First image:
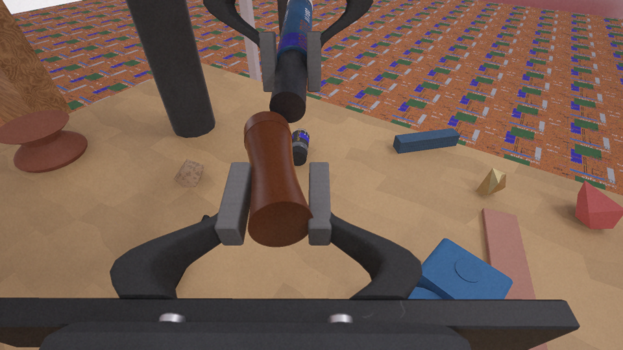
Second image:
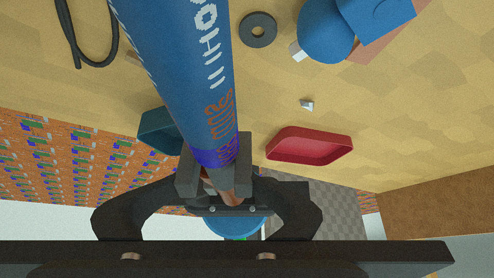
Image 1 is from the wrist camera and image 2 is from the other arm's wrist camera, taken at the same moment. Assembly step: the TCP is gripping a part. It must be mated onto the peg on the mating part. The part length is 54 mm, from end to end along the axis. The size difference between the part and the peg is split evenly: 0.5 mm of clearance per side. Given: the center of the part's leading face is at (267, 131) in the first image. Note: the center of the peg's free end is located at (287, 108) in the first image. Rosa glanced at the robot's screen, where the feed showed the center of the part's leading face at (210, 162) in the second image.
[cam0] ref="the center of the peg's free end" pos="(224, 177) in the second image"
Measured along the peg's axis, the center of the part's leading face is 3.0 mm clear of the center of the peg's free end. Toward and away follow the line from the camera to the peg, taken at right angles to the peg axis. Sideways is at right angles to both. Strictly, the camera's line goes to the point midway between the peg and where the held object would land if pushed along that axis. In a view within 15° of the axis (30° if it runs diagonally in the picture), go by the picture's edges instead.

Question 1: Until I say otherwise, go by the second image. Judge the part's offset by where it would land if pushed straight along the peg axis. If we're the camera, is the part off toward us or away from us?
away from us

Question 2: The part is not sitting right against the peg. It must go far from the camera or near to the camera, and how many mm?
Near to the camera, by 12 mm.

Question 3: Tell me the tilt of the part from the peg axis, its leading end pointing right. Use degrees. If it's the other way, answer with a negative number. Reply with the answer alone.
-8

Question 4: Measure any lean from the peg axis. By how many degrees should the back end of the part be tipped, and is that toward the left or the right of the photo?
8°, toward the left.

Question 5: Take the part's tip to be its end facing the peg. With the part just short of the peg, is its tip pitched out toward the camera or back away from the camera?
Back away from the camera

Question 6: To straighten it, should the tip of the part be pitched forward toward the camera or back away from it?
The tip should be pitched forward toward the camera.

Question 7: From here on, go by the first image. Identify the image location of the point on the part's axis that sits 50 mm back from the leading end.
(280, 216)

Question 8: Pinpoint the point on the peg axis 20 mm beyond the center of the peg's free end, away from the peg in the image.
(283, 138)

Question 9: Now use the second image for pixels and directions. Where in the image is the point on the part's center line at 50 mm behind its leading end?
(232, 192)

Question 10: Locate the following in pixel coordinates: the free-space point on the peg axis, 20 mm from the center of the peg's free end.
(227, 187)

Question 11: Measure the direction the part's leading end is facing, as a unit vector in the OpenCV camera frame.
[-0.20, -0.52, -0.83]

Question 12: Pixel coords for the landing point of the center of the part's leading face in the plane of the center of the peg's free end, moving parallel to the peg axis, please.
(209, 160)

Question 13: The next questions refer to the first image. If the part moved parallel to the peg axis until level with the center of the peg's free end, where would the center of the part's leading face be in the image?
(267, 127)

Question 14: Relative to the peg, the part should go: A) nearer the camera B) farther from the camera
A

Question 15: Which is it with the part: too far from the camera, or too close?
Too far from the camera, 11 mm.
